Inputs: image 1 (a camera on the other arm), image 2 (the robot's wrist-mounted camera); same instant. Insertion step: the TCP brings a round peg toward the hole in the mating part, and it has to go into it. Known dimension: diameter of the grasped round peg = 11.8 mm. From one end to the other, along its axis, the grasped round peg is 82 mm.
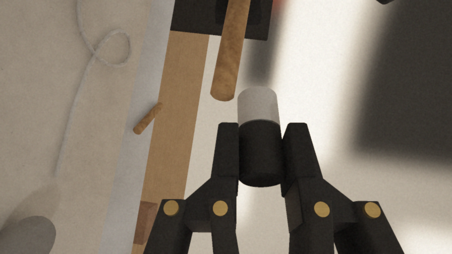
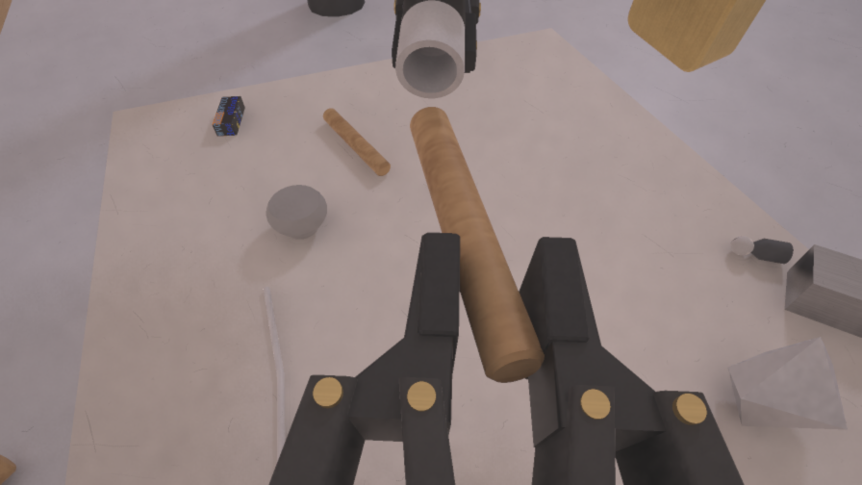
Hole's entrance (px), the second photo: (429, 71)
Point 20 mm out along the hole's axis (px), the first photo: (255, 68)
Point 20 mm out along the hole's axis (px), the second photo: (426, 123)
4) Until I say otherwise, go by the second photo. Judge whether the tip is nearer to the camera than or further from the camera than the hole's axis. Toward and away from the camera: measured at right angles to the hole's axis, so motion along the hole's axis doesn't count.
Further
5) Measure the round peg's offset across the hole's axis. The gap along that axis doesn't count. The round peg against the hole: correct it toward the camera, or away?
toward the camera
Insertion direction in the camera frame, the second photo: [0.04, -0.85, 0.52]
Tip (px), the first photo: (221, 97)
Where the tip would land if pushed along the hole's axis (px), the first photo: (221, 99)
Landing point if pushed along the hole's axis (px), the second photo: (428, 118)
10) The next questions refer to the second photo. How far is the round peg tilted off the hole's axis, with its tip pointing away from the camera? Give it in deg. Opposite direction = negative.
+10
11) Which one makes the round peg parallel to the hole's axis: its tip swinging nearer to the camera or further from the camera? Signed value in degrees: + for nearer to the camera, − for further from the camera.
+10
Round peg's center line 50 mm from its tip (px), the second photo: (472, 245)
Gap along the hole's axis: 1.5 mm
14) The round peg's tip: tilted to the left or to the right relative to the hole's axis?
Left
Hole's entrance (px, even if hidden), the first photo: (257, 99)
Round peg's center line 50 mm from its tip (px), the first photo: (237, 13)
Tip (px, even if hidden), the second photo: (428, 121)
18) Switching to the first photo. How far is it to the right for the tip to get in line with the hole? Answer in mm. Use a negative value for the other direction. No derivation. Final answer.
+16.9
